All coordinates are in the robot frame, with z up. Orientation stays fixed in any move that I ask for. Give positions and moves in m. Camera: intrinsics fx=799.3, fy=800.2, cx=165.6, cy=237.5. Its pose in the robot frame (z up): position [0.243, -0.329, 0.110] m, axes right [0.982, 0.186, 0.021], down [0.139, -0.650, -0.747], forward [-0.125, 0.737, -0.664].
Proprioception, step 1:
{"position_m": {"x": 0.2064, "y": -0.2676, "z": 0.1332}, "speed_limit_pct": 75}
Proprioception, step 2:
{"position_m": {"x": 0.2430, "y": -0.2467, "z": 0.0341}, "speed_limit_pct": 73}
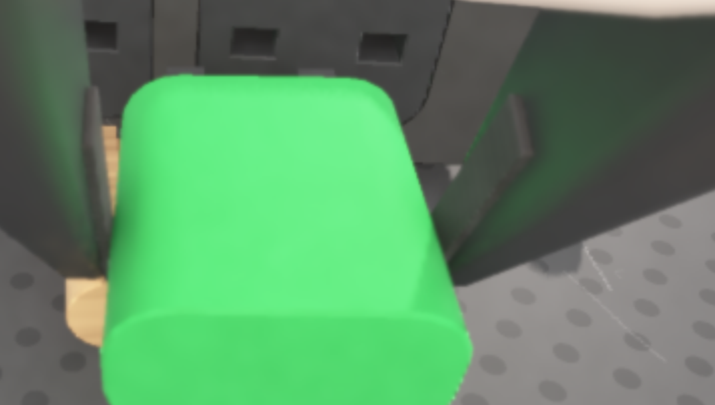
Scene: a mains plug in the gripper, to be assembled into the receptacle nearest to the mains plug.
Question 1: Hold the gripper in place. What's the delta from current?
{"x": 0.0000, "y": 0.0000, "z": 0.0000}

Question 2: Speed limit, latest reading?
73%

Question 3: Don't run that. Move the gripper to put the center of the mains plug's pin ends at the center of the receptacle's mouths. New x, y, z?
{"x": 0.2539, "y": -0.2404, "z": 0.0378}
